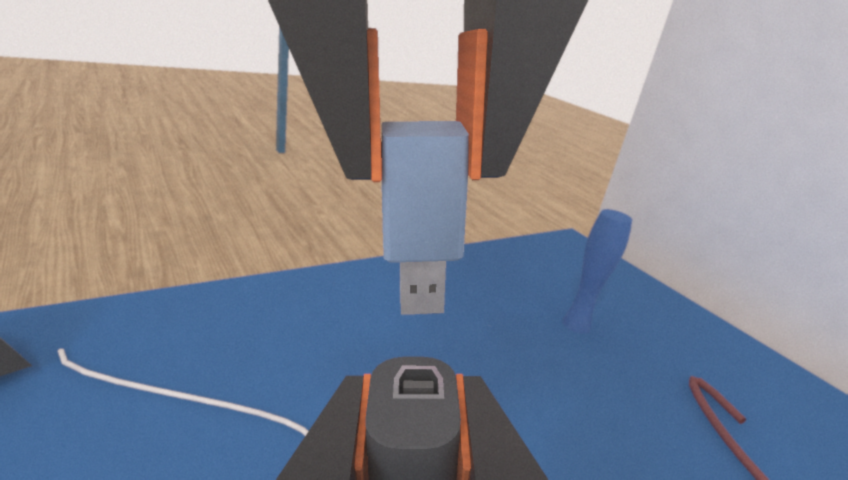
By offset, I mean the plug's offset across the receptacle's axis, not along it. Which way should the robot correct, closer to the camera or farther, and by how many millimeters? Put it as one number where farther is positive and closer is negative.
+1.5 mm
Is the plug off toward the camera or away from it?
toward
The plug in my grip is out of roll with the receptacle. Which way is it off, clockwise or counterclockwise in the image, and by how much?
Counterclockwise, by 4°.
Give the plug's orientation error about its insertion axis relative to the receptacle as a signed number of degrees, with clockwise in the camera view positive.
-4°
